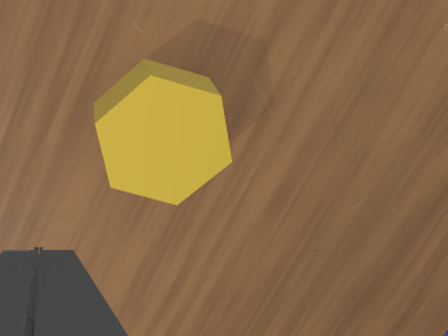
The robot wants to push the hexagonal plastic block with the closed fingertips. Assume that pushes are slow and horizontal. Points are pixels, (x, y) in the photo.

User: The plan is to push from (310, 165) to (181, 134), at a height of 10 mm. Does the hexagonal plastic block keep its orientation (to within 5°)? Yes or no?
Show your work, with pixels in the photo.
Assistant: In the photo, it goes mostly left.
The center of mass is at (160, 131).
The push's line passes through the center of mass.
Pushing left, through the center of mass, slides it with almost no turn.
Answer: Yes
